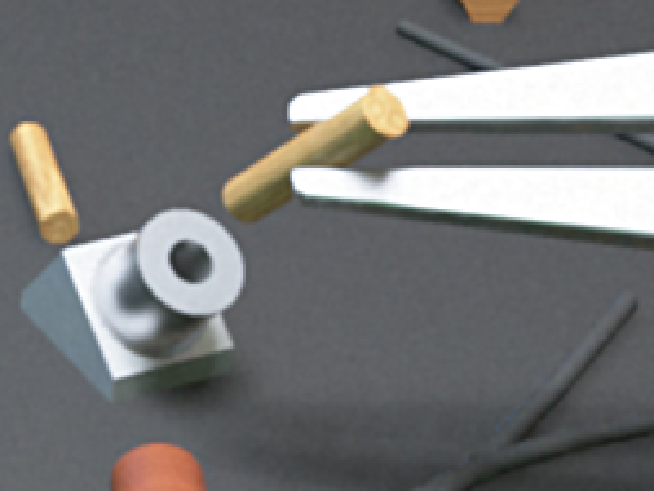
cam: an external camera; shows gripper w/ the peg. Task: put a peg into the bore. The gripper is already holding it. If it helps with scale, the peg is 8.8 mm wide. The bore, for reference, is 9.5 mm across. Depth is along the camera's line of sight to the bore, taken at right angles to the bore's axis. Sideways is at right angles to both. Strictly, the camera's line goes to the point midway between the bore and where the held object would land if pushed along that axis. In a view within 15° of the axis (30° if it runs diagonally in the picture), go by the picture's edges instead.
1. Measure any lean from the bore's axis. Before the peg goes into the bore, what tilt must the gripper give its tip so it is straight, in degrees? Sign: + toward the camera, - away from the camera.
-5°
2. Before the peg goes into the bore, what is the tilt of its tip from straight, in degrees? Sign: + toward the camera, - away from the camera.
+5°
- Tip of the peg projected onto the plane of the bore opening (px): (173, 263)
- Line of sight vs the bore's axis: 33 deg
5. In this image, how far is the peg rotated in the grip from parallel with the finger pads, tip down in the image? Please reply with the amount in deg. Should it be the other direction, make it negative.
-1
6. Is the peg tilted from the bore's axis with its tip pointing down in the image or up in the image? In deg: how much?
Up, 6 deg
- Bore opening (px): (190, 261)
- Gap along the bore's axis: 3.13 cm
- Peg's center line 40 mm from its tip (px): (380, 114)
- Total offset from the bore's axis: 0.37 cm
